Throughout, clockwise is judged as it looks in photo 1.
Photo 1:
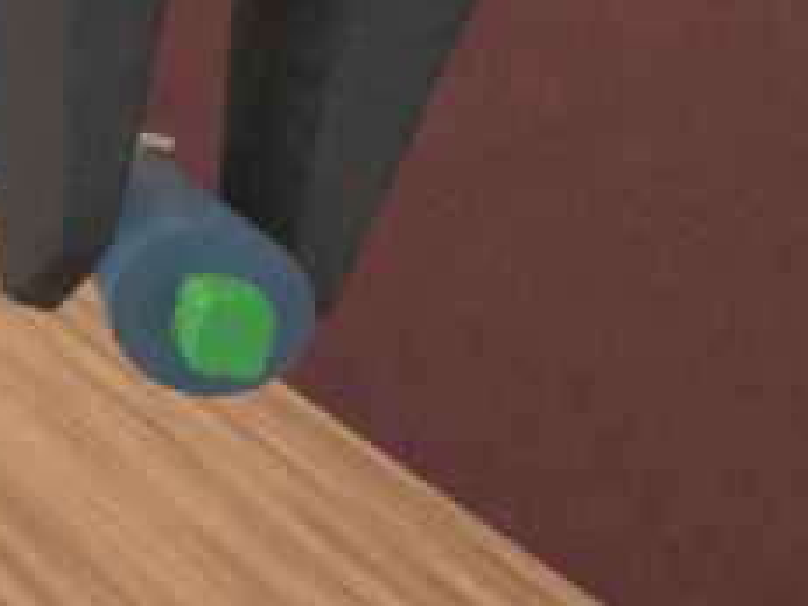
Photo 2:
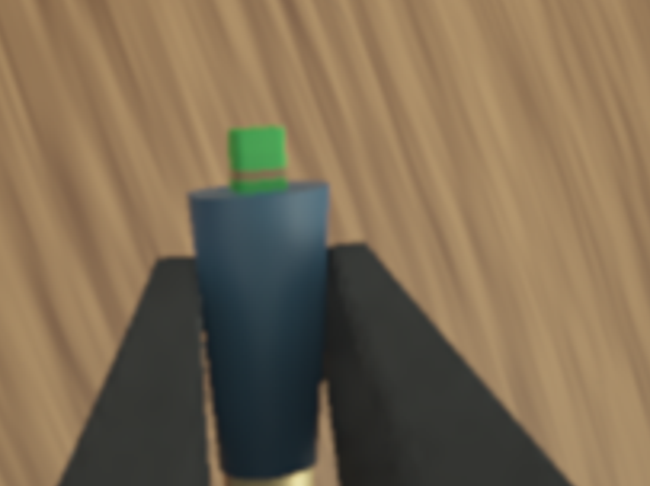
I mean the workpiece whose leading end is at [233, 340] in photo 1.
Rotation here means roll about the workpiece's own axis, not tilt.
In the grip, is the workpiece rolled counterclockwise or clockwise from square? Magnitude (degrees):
counterclockwise, 8°
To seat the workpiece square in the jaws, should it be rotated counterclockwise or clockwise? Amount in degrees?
clockwise, 8°
